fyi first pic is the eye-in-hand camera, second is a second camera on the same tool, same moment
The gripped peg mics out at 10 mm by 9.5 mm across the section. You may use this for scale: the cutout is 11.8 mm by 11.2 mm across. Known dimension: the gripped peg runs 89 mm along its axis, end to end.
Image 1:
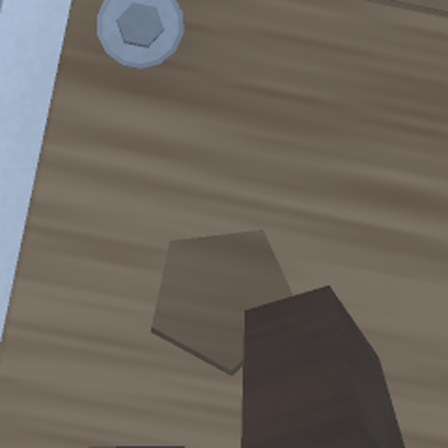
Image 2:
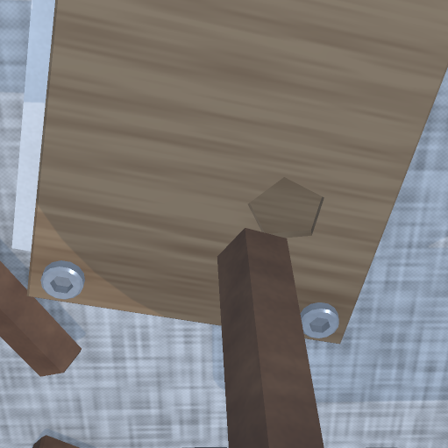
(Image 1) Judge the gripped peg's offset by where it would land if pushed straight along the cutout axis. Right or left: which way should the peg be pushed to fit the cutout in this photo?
It should be pushed to the left.
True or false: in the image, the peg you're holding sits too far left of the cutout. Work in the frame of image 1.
False
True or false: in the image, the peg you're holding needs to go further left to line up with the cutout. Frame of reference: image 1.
True
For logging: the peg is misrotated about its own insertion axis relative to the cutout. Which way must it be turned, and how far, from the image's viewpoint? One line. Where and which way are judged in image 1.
clockwise 10.3 degrees
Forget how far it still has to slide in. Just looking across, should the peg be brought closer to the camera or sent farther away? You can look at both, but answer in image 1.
closer
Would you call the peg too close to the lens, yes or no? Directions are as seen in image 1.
No
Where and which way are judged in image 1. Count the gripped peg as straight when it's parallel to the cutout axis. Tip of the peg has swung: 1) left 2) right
2
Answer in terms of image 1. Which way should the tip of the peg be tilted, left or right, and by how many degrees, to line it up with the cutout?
Left, 2.5 degrees
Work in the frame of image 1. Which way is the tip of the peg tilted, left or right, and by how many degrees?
Right, 2.5 degrees
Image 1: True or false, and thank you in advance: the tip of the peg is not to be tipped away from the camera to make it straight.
True
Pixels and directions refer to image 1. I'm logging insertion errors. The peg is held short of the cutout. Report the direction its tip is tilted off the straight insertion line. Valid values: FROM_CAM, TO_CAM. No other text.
FROM_CAM
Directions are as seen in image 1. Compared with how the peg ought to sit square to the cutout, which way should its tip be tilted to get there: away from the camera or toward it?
Toward it
